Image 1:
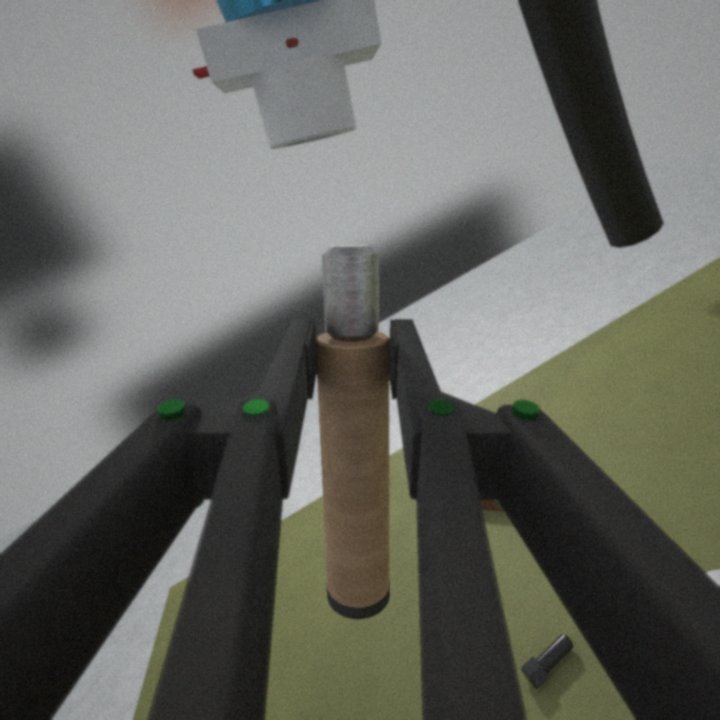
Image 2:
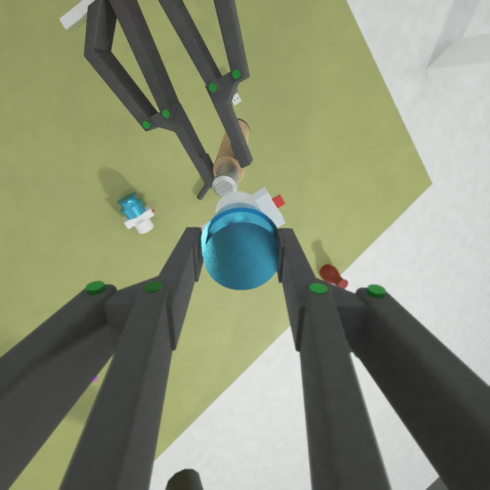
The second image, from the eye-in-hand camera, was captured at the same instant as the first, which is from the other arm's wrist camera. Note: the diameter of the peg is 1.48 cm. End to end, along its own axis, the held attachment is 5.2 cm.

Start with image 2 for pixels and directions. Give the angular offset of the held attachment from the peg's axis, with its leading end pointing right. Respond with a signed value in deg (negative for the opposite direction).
-4

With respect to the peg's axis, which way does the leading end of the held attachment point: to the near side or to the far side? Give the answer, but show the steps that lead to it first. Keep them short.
Leading end at (237, 211)
50 mm back along its center line: (242, 256)
If it were straight, that would be at (228, 276)
The difference has a component of 20.7 px to the near side
At about 1.93 px/mm, that's 20.7 / 1.93 = 10.7 mm
Its back end leans asin(10.7 / 50) = 12° that way, so its leading end points to the far side
=> Far side
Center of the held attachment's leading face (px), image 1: (313, 139)
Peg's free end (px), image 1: (350, 245)
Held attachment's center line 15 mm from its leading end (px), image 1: (297, 71)
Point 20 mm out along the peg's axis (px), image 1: (348, 162)
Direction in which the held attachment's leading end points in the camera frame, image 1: [0.21, 0.89, 0.40]
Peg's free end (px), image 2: (224, 188)
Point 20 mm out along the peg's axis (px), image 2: (220, 205)
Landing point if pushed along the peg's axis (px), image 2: (240, 188)
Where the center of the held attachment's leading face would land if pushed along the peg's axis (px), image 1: (318, 245)
